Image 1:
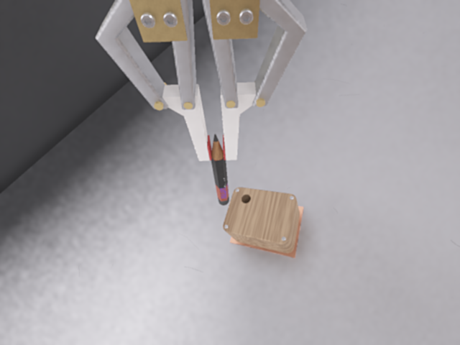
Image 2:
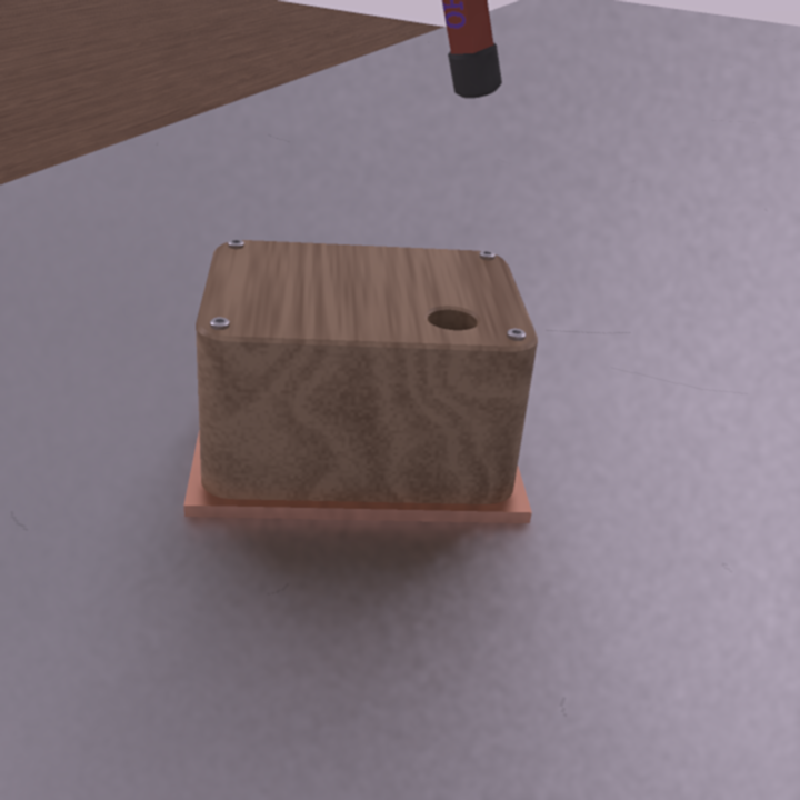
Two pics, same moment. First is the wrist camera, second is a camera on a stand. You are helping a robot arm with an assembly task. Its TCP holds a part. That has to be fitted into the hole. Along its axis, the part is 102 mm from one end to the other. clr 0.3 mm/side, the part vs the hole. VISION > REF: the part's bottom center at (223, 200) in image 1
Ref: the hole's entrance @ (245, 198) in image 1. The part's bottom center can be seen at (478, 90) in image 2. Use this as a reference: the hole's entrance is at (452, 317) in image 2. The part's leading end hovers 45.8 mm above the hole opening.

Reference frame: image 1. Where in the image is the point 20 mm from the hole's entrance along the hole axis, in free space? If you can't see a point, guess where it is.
(241, 191)

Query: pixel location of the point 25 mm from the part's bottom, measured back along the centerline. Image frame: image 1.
(222, 189)

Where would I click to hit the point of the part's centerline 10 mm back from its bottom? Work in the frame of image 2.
(471, 46)

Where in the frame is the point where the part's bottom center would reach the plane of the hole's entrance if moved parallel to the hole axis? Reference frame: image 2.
(457, 277)

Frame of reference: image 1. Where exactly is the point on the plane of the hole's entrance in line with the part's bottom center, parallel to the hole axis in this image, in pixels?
(237, 216)

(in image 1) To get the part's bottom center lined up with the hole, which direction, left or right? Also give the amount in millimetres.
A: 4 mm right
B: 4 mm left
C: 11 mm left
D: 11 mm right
D

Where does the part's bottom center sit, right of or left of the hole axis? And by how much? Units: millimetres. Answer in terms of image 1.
Left, 11 mm

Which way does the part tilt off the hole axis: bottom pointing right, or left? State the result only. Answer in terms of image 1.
Left

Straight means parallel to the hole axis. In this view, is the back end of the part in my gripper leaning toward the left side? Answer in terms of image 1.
No

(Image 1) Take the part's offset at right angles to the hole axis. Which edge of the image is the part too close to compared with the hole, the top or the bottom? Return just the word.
bottom

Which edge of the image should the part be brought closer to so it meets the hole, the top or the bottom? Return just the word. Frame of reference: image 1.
top

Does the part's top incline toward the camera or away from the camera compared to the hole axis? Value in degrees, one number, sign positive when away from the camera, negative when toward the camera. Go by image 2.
-7

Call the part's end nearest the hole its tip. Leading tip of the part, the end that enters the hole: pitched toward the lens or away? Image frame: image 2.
Away
